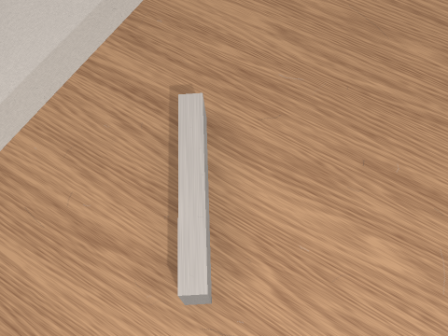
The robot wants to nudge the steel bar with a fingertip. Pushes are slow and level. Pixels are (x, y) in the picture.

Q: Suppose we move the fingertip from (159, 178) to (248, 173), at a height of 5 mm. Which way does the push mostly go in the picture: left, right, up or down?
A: right

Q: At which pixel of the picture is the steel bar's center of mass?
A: (194, 193)

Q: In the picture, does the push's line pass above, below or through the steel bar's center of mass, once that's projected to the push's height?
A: Above it

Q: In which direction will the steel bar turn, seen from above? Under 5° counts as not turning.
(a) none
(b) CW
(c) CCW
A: b
